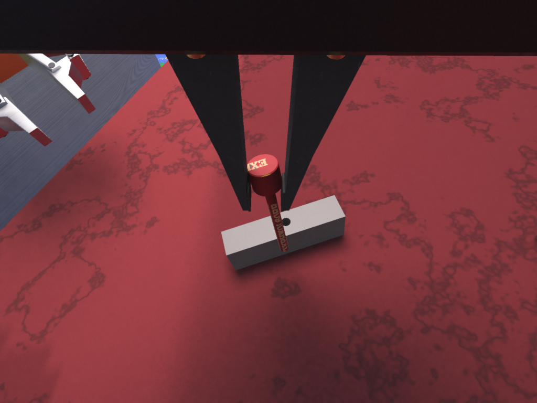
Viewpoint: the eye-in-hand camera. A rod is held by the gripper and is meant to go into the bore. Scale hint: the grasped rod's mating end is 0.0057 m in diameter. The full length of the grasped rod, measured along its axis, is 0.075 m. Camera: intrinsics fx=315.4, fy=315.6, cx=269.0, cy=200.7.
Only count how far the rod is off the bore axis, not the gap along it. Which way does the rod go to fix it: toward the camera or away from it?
Away from the camera, 19 mm.
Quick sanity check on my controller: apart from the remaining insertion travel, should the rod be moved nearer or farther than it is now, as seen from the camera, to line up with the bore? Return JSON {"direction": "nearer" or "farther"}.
{"direction": "farther"}
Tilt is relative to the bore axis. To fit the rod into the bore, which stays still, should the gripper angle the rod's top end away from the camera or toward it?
Angle the top end 6 degrees toward the camera.
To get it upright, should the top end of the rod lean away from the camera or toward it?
toward
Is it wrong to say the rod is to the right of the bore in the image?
Yes
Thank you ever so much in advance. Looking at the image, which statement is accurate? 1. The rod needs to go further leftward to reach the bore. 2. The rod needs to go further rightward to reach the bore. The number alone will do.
2
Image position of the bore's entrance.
(285, 221)
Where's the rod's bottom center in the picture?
(284, 248)
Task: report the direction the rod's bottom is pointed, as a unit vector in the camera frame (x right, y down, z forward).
[0.18, 0.64, 0.74]
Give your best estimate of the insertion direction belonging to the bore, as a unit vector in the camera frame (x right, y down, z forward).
[0.15, 0.57, 0.81]
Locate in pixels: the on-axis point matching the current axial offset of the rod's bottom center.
(285, 221)
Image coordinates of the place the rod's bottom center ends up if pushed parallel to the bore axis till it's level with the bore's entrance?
(284, 248)
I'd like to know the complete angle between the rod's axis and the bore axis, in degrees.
6 degrees
